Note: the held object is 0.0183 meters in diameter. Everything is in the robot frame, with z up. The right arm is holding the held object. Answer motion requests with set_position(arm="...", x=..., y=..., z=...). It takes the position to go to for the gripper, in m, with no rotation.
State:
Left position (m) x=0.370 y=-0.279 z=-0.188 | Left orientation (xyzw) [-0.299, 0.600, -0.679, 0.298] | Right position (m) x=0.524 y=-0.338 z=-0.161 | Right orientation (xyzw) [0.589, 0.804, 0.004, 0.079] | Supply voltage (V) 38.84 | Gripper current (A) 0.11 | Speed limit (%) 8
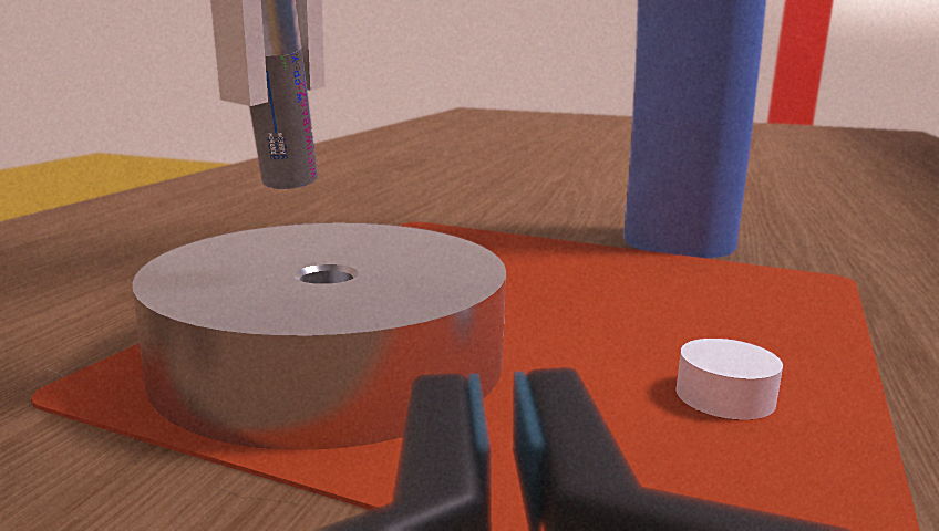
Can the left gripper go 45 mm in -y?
set_position(arm="left", x=0.370, y=-0.324, z=-0.188)
